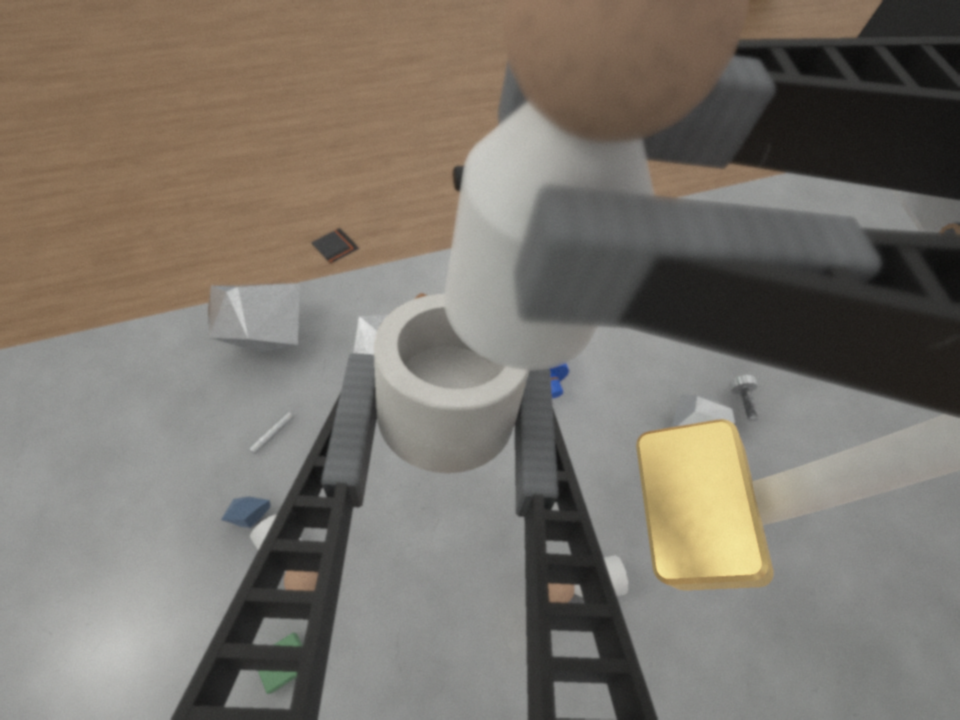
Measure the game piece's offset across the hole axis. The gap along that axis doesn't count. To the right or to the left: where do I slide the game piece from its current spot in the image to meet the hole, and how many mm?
To the left, 10 mm
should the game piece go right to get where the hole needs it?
no
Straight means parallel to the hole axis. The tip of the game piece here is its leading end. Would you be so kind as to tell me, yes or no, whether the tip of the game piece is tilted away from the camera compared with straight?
Yes
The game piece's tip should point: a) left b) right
b
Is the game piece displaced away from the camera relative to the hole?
No
